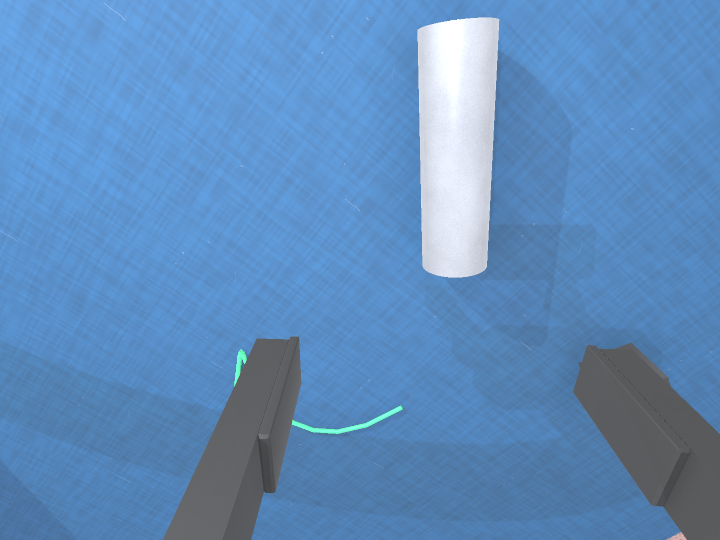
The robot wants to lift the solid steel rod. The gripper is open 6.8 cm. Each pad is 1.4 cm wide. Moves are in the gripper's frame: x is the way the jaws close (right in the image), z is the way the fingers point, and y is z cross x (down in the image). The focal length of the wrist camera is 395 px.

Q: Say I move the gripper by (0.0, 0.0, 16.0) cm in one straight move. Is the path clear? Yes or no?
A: No

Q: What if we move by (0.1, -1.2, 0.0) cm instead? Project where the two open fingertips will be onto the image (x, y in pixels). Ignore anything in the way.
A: (303, 317) and (596, 325)

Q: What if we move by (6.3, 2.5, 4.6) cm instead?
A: (489, 345) and (672, 351)

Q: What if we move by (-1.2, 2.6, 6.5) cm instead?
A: (298, 316) and (459, 321)

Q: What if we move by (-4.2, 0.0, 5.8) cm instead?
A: (216, 263) and (394, 268)
